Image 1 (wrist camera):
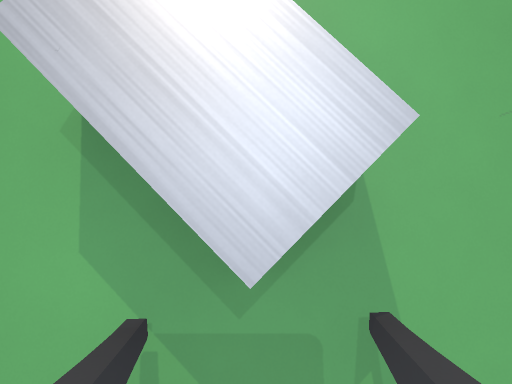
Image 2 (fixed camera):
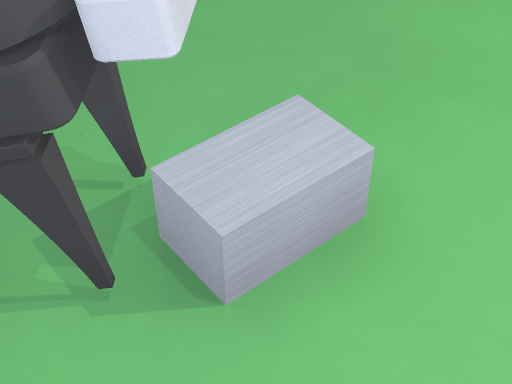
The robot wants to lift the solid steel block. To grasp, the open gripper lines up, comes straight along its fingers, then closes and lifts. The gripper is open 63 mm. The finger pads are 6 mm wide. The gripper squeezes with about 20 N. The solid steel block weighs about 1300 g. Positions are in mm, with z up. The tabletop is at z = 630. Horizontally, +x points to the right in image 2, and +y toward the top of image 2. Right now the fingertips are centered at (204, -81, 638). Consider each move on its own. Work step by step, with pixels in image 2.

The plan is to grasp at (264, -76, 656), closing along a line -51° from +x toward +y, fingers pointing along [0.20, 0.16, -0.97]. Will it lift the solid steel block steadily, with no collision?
Open fingertips: (217, 150) and (309, 228)
Their height above the table: 26 mm
Way in: clear.
The fingers overlap it by 17 mm from their tips.
Width at the pads: 49 mm
Once gripped, the pads press on it head-on.
Weight: about 1300 g
Center of mass: (263, 193)
The pads can hold that.
Answer: Yes

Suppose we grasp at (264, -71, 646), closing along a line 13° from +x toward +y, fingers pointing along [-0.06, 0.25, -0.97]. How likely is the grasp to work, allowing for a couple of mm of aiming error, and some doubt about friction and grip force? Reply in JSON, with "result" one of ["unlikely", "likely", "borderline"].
Open fingertips: (191, 207) and (328, 184)
Their height above the table: 16 mm
Way in: a finger hits the solid steel block at (349, 153).
Answer: {"result": "unlikely"}

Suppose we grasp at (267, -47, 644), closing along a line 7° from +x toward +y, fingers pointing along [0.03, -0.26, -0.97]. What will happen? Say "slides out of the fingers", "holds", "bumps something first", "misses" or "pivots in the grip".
Open fingertips: (201, 169) and (333, 158)
Their height above the table: 14 mm
Way in: clear.
The fingers overlap it by 29 mm from their tips.
They meet a corner or a slope.
That's too steep for friction to hold.
Answer: slides out of the fingers

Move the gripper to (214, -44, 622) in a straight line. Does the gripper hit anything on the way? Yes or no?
Path of the gripper's tip: (125, 225) to (159, 192)
Height above the table: 8 mm to -8 mm
After 21 mm, a finger hits the table at (124, 259).
Answer: Yes

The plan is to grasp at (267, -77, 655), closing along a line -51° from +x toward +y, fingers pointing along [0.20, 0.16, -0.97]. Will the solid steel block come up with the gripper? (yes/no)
Open fingertips: (223, 153) and (316, 232)
Their height above the table: 25 mm
Way in: clear.
The fingers overlap it by 18 mm from their tips.
Width at the pads: 48 mm
Once gripped, the pads press on it head-on.
Weight: about 1300 g
Center of mass: (263, 193)
The pads can hold that.
Answer: yes
